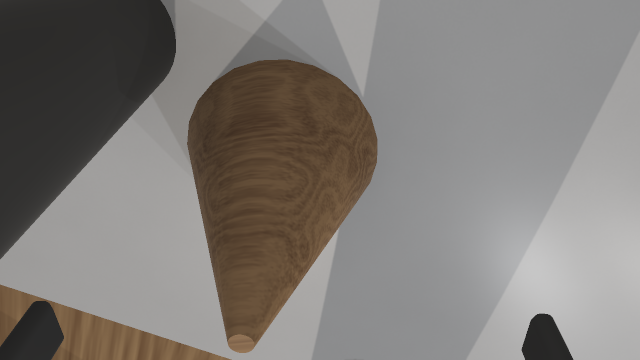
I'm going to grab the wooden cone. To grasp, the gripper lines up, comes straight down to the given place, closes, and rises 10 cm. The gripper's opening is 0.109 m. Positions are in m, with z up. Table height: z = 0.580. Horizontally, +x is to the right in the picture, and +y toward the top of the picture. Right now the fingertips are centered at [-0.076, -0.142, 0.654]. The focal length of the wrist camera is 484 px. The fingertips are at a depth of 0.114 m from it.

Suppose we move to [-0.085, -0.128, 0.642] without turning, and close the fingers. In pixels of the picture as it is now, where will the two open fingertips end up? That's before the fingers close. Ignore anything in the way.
[33, 238] and [484, 248]

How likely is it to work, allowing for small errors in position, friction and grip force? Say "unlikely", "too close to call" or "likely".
too close to call

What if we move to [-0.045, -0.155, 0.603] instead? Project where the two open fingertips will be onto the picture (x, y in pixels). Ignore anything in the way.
[234, 236] and [560, 243]

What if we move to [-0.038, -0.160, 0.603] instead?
[257, 245] and [578, 252]
